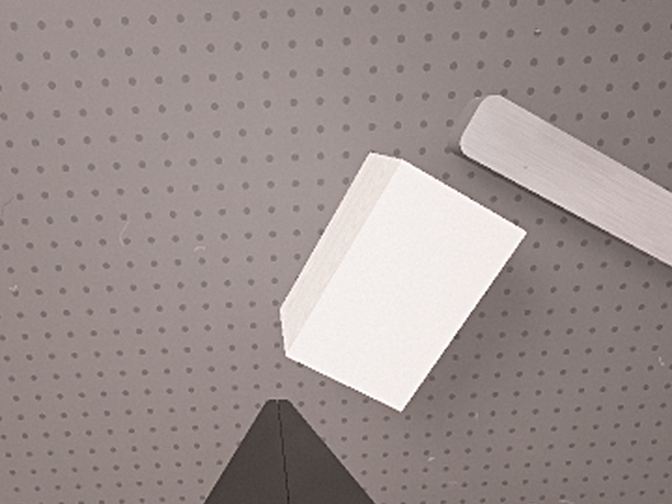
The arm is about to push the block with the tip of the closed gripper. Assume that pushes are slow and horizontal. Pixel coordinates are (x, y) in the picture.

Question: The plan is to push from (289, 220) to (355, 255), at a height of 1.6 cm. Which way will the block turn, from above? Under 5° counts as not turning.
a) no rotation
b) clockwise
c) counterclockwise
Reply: a

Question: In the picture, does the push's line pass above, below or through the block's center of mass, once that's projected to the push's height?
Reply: Through it

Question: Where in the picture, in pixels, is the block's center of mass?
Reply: (385, 276)

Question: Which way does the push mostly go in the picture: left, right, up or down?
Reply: right
